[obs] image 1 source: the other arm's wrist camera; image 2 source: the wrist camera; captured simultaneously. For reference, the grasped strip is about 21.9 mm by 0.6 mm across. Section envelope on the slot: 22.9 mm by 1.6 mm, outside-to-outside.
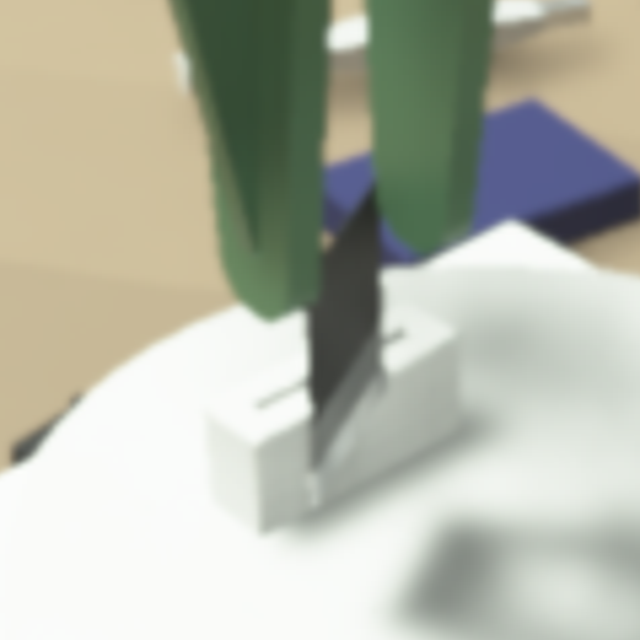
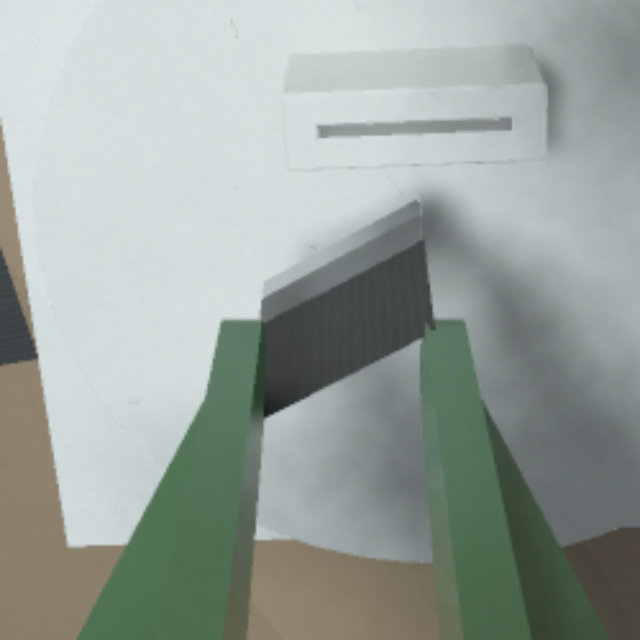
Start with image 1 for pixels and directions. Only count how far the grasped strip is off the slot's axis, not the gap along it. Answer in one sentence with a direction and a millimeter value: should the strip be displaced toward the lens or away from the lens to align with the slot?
It should be displaced 17 mm away from the lens.
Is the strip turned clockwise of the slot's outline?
No.
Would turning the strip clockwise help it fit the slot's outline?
Yes.
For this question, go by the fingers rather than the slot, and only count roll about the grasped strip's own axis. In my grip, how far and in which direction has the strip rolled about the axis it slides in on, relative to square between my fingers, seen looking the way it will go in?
31° counterclockwise
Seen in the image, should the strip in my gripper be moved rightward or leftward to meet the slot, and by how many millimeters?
Leftward, 2 mm
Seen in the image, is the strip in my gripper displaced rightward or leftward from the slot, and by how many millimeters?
Rightward, 2 mm
